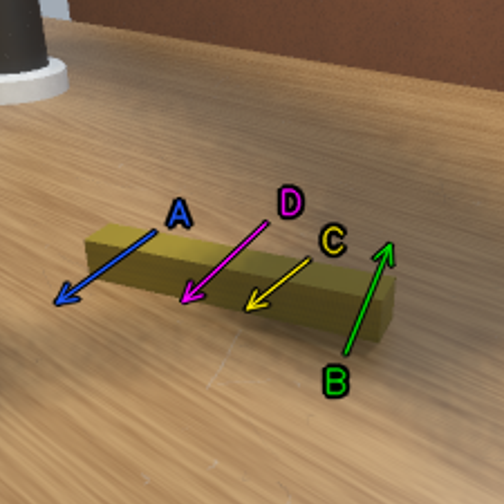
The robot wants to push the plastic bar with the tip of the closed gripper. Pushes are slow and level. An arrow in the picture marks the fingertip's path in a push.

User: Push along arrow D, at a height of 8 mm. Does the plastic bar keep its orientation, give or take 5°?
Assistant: No.
